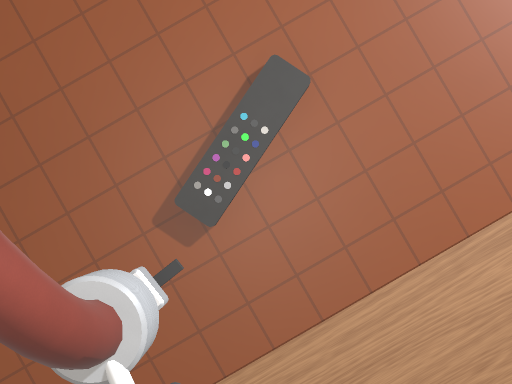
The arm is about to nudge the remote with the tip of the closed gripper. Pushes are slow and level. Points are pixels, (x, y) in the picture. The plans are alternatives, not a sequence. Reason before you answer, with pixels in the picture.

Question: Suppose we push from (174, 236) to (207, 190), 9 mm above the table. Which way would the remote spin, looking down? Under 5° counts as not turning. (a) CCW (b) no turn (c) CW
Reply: Center of mass: (242, 141)
The line of the push goes through the center of mass.
That leaves almost no lever to turn it.
Answer: b

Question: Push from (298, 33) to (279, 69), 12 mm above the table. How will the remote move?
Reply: Center of mass: (242, 141)
The line of the push goes through the center of mass.
That leaves almost no lever to turn it.
Answer: It slides along with almost no turn.
